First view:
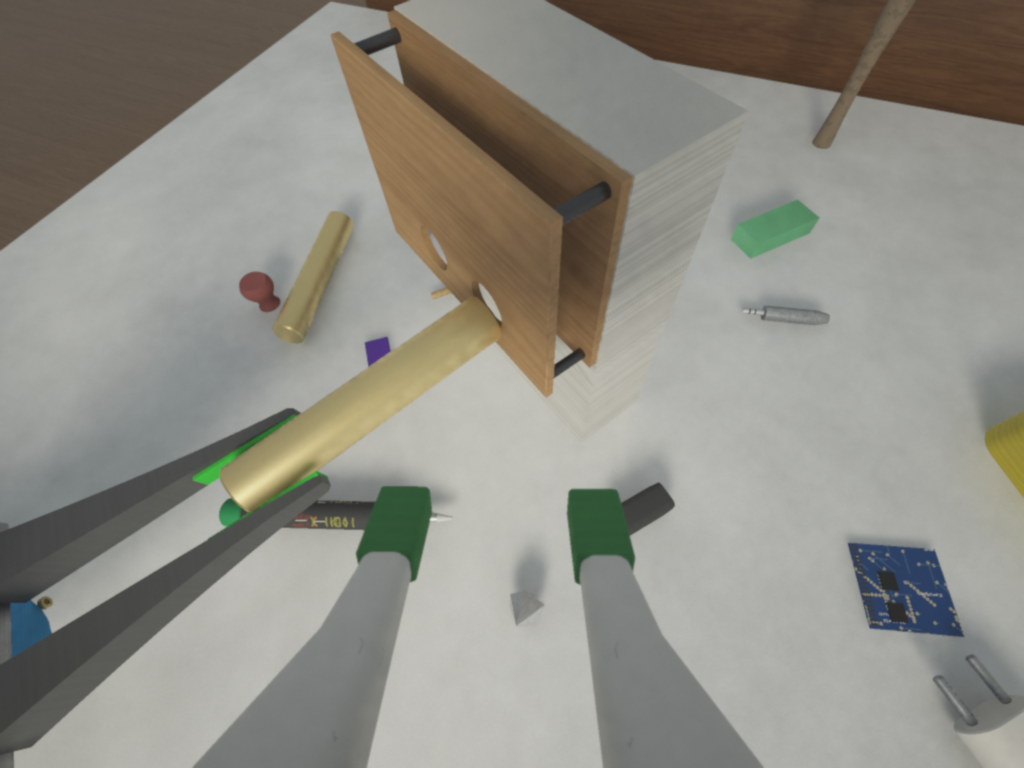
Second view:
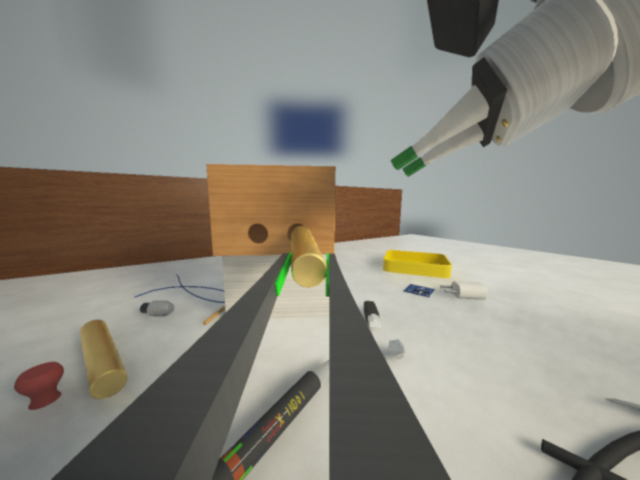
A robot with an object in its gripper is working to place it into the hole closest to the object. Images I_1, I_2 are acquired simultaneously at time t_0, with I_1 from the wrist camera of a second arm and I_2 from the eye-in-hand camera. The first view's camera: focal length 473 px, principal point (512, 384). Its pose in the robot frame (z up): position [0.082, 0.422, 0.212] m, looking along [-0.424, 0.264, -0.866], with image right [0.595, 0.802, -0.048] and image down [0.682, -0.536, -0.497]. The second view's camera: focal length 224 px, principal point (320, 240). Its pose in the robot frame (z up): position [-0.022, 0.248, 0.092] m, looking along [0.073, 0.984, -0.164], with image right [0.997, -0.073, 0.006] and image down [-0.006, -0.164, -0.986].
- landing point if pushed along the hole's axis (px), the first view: (492, 313)
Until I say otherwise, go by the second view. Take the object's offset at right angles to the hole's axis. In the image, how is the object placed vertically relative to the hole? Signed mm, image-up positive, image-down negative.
-1.6 mm
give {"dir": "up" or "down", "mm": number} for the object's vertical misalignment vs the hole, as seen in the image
{"dir": "down", "mm": 1.6}
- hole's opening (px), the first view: (486, 304)
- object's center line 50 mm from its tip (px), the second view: (303, 246)
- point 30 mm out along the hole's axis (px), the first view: (424, 342)
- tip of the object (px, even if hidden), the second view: (301, 235)
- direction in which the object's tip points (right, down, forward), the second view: [-0.12, -0.20, 0.97]
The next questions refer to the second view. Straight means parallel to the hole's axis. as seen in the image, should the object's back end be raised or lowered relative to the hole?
it should be raised.
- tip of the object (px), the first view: (487, 316)
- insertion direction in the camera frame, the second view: [-0.07, -0.16, 0.98]
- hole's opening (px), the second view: (297, 233)
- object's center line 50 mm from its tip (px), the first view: (384, 388)
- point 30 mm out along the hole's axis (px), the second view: (296, 238)
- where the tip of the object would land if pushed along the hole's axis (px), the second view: (301, 235)
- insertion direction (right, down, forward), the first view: [0.80, -0.54, 0.26]
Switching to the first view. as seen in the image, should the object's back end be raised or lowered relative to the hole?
it should be raised.
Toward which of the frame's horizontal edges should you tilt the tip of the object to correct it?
Toward the bottom edge
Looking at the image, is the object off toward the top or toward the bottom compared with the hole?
It's off toward the bottom of the image.
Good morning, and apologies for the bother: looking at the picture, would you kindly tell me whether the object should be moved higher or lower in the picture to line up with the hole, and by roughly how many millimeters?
Higher, by 4.2 mm
